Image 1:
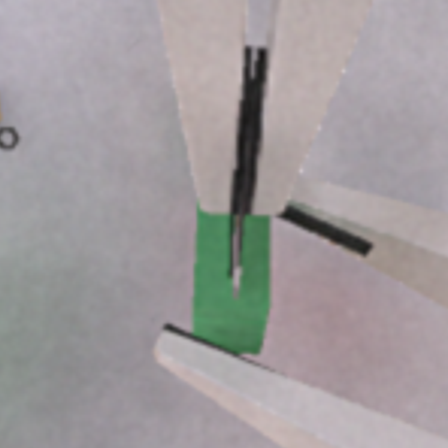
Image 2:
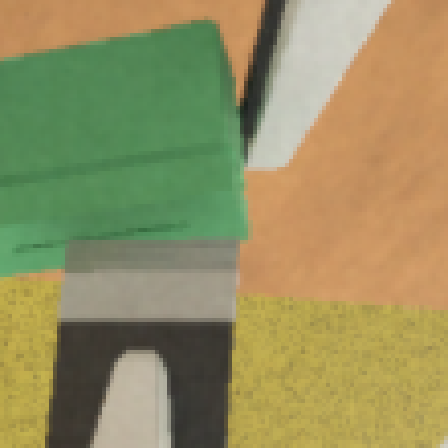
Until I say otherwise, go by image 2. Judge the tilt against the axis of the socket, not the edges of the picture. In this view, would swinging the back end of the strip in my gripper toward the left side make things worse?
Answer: Yes
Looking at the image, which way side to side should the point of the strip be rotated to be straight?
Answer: Left
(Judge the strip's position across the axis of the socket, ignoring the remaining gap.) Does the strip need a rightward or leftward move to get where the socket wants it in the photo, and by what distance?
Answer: Leftward, 6.2 mm
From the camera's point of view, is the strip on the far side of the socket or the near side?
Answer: The near side
